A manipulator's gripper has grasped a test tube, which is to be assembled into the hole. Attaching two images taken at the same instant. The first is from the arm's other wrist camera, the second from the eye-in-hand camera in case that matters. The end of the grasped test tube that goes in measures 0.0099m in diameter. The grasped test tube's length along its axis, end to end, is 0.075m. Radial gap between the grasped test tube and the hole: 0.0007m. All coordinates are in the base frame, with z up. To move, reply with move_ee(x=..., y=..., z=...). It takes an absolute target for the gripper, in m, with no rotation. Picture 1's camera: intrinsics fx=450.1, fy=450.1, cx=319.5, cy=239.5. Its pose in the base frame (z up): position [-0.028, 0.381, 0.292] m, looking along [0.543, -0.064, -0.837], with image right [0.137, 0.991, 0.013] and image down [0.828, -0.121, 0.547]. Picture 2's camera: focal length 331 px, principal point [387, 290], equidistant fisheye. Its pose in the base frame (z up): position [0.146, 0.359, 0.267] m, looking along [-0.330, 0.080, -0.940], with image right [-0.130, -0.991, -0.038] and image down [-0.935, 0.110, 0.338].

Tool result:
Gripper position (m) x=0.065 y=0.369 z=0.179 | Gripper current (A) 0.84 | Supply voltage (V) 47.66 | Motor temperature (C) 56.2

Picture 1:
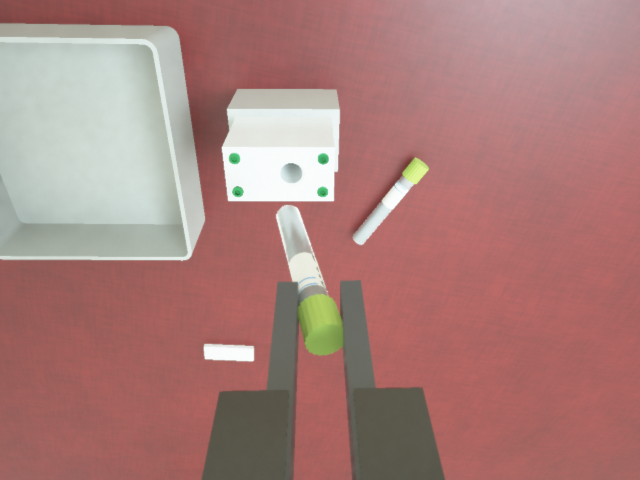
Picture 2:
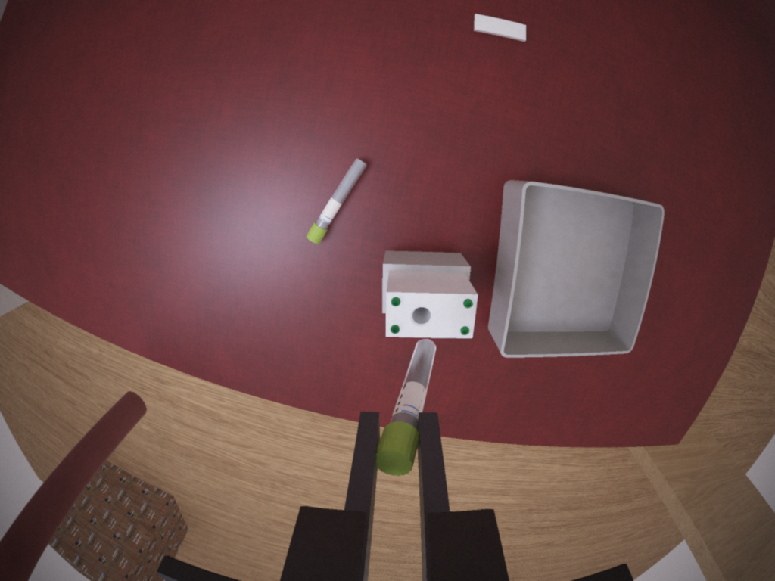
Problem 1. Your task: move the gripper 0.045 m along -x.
move_ee(x=0.020, y=0.369, z=0.179)
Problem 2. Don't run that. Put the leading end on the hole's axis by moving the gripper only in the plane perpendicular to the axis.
move_ee(x=0.064, y=0.369, z=0.179)
